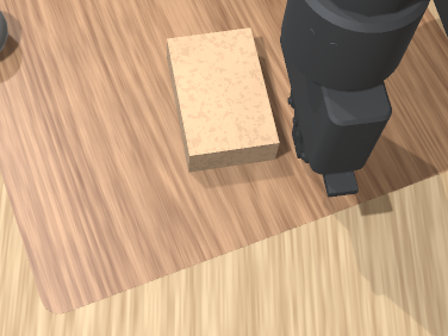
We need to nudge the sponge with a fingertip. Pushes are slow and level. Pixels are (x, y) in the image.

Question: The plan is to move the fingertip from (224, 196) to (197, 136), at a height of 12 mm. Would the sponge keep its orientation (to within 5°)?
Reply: No
